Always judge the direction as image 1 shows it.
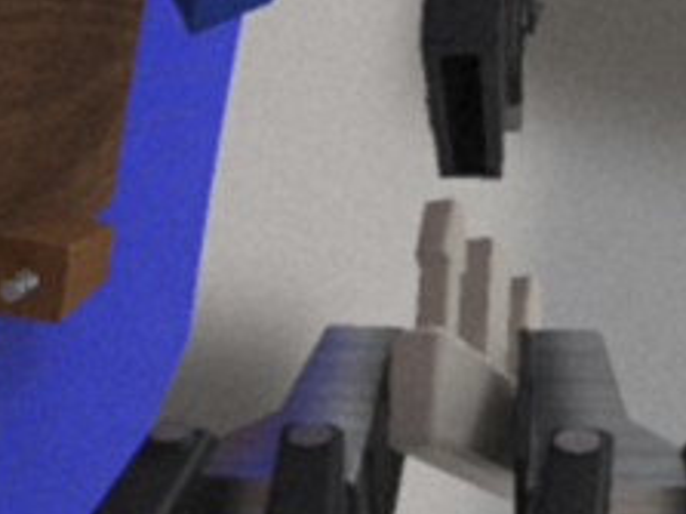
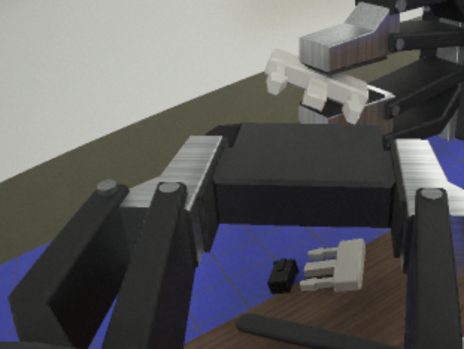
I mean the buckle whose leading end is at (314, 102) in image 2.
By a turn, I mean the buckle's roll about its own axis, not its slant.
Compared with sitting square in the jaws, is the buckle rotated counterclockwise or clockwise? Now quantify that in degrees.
21° counterclockwise
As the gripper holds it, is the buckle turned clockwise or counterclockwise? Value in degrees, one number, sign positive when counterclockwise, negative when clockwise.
21
